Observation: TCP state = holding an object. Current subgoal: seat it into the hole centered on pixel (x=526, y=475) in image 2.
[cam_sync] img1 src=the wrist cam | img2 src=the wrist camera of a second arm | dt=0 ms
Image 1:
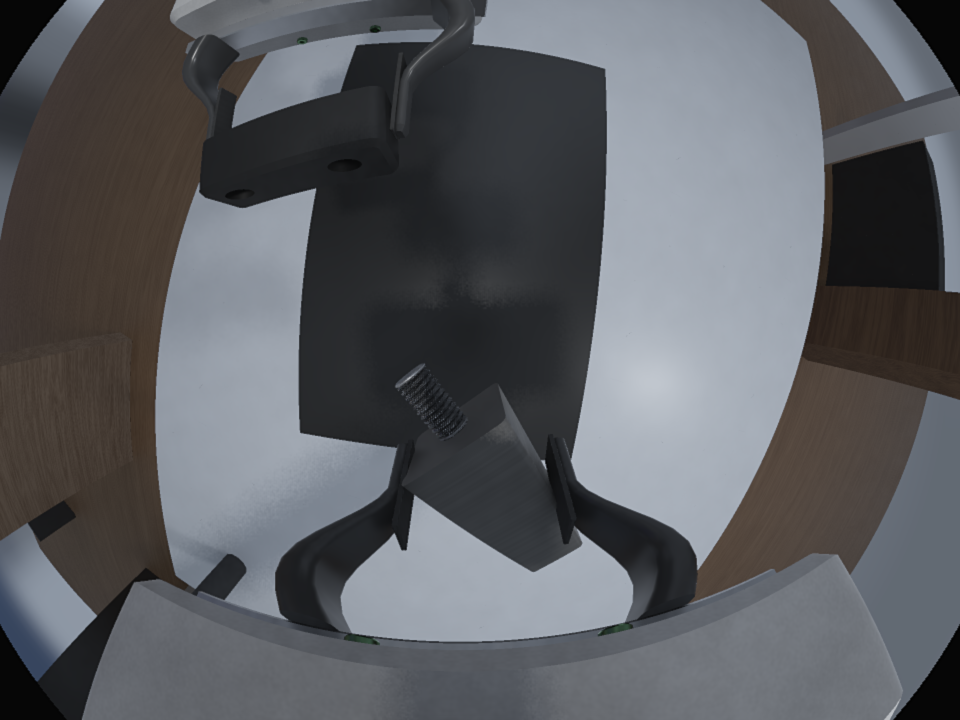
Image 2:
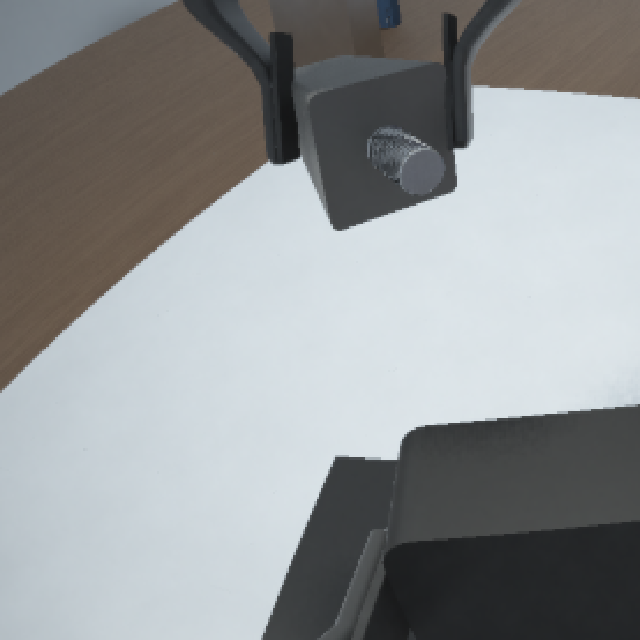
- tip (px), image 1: (408, 374)
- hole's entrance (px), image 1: (344, 165)
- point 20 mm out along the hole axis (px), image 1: (346, 224)
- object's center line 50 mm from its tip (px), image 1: (517, 503)
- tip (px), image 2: (422, 172)
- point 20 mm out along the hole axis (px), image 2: (526, 384)
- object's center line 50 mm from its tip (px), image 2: (342, 113)
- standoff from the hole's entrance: 64.6 mm
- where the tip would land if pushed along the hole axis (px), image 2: (359, 382)
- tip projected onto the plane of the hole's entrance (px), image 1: (389, 131)
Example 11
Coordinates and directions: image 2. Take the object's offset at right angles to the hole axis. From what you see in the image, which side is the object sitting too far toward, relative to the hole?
The left
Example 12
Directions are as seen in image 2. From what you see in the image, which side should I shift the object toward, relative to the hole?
The right
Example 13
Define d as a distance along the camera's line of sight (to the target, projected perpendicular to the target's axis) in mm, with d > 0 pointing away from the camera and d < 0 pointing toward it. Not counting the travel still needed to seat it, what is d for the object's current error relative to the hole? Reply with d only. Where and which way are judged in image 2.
-12.7
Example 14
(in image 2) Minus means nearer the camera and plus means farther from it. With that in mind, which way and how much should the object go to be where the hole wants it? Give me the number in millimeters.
+12.7 mm
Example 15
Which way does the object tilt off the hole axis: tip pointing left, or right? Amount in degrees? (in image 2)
right, 31°
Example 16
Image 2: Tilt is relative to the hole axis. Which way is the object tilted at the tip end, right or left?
Right
